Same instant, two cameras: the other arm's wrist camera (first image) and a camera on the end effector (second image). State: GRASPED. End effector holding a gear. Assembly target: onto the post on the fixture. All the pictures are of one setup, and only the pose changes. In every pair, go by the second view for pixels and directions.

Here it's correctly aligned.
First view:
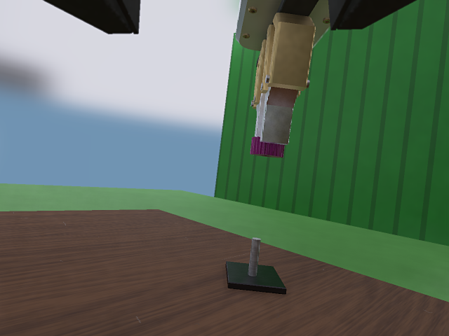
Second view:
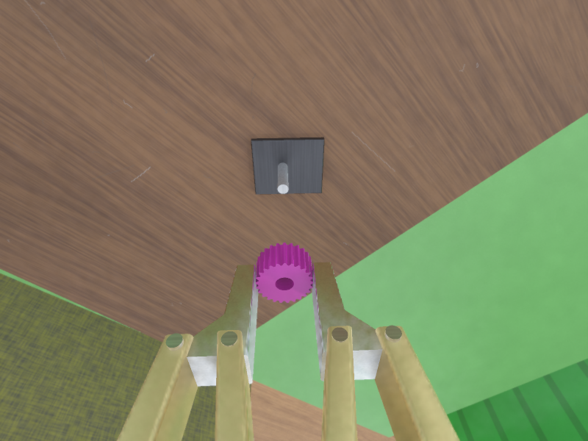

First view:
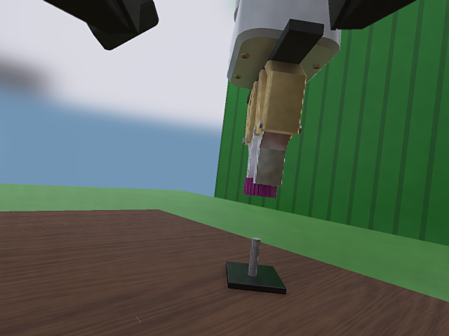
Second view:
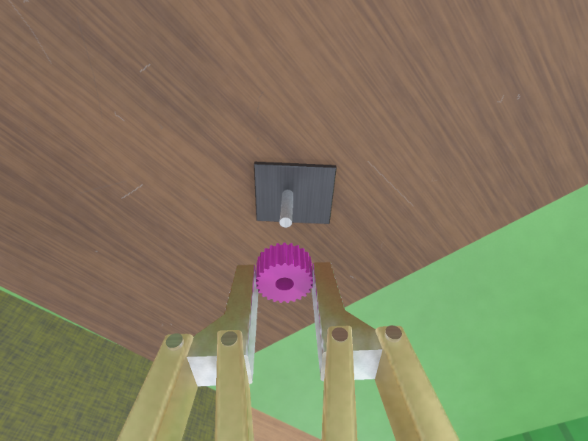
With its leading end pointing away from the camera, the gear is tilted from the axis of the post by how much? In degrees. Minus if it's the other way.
0.3
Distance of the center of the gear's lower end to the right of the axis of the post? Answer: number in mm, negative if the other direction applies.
0.7
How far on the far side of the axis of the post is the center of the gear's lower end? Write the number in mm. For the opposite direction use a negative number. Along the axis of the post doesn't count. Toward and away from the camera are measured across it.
-1.4
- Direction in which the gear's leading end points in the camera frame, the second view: [-0.04, -0.61, 0.79]

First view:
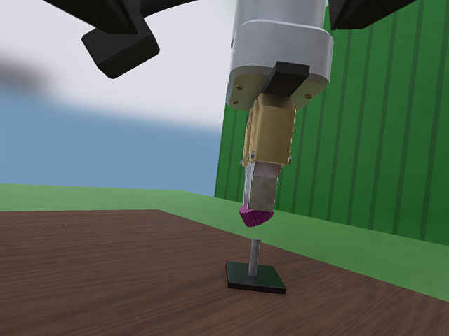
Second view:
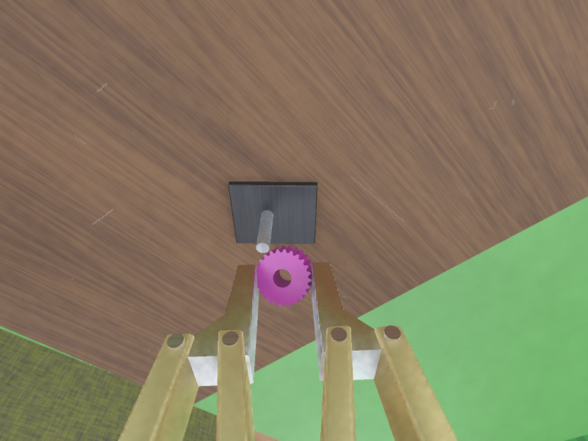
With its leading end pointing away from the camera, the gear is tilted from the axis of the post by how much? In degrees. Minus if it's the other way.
32.1
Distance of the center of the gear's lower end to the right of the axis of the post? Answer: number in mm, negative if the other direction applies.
11.0
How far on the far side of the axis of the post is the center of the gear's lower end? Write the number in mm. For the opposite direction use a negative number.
1.0
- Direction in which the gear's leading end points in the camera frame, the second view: [0.18, -0.07, 0.98]
